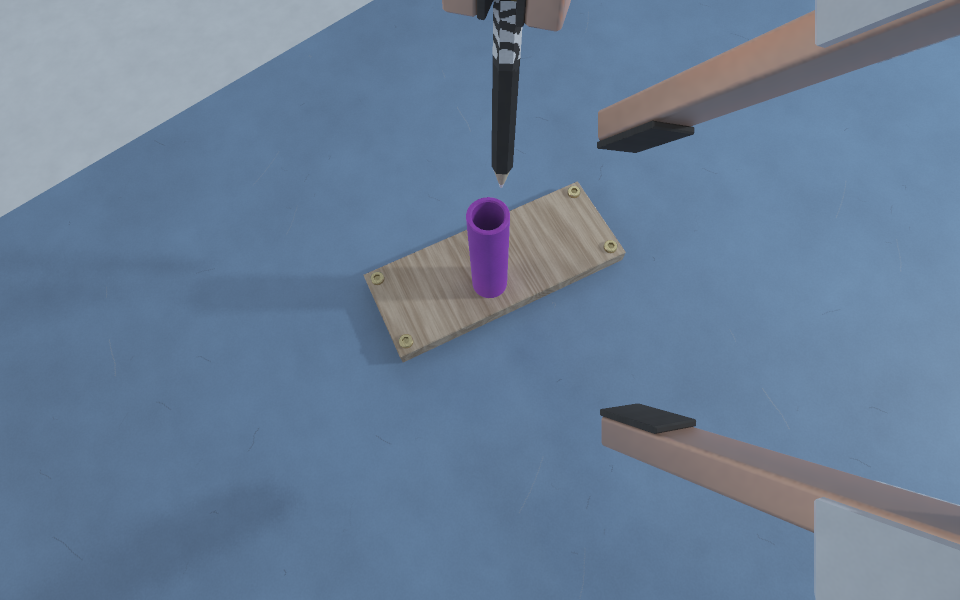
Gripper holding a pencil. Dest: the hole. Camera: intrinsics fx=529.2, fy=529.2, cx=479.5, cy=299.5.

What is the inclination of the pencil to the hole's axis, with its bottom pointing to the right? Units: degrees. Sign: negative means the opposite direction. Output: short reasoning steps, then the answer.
Bottom at (501, 187)
50 mm back along its center line: (505, 81)
If it were straight, that would be at (502, 87)
The difference has a component of 2.7 px to the right
At about 3.41 px/mm, that's 2.7 / 3.41 = 0.8 mm
Its tail end leans asin(0.8 / 50) = 1° that way, so its bottom points to the left
=> -1
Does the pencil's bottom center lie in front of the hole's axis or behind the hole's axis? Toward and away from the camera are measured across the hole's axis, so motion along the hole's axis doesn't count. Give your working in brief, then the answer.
Bottom at (501, 187), hole at (488, 215)
Gap along the axis ≈ 0.2 mm
Pushed straight in, it lands at (501, 187)
Its miss has a component of 27.5 px away from the viewer
Scale that way ≈ 2.26 px/mm
Offset = 27.5 / 2.26 = 12.2 mm
=> Behind
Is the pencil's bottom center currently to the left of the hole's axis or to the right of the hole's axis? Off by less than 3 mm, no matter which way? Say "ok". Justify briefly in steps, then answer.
Bottom at (501, 187), hole at (488, 215)
Gap along the axis ≈ 0.2 mm
Pushed straight in, it lands at (501, 187)
Its miss has a component of 13.4 px to the right
Scale that way ≈ 2.67 px/mm
Offset = 13.4 / 2.67 = 5.0 mm
=> Right
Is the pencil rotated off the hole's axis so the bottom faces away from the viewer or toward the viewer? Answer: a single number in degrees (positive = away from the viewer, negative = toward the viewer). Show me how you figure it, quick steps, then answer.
If it were straight, the pencil would be seen about 35° from end-on
It's seen about 38° from end-on
Its tail end leans 38 - 35 = 3° away from the viewer, so its bottom points toward the viewer
=> -3
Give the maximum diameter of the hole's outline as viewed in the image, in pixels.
33
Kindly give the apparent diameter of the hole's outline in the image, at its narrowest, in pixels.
28
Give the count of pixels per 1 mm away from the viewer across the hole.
2.3
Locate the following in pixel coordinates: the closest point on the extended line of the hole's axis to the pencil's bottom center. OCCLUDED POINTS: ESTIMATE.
(488, 215)
